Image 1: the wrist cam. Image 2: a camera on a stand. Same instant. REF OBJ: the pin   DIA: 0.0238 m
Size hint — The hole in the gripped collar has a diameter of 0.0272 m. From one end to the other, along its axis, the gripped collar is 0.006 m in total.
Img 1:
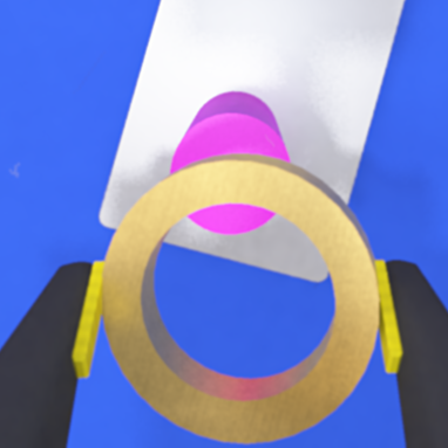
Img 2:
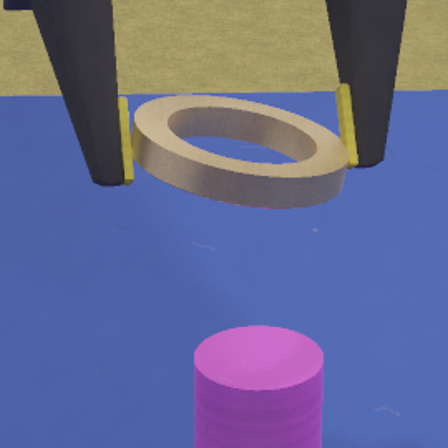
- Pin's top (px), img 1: [231, 173]
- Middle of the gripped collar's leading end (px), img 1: [244, 285]
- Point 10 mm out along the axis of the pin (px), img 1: [230, 185]
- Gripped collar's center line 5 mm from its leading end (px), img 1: [237, 299]
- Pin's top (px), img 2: [259, 357]
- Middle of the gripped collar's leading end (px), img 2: [236, 165]
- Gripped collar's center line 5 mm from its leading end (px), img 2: [241, 139]
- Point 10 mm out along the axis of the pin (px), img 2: [259, 308]
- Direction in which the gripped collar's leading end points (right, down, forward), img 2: [-0.22, 0.92, 0.32]
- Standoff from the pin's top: 34.7 mm
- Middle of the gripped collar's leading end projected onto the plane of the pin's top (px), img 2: [234, 334]
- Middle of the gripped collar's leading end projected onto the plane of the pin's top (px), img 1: [244, 220]
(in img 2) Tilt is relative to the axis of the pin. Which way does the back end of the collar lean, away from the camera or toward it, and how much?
Away from the camera, 3 degrees.
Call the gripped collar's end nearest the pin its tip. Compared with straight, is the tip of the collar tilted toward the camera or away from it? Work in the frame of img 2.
The tip is tilted 3° toward the camera.
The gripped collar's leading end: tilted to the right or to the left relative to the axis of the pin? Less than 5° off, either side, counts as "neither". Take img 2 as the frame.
Left
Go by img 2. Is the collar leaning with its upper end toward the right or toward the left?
Its upper end is leaning toward the right.
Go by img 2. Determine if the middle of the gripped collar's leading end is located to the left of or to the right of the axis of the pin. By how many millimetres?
4.6 mm left
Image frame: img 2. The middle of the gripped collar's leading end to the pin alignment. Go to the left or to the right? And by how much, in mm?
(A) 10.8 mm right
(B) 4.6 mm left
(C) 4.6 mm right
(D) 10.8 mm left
C
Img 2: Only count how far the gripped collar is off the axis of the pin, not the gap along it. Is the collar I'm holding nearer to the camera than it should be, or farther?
It's farther than it should be.
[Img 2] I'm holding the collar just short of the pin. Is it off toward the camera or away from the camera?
It's off away from the camera.
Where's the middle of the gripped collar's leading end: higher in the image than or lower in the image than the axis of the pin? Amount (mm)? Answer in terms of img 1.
9.2 mm lower
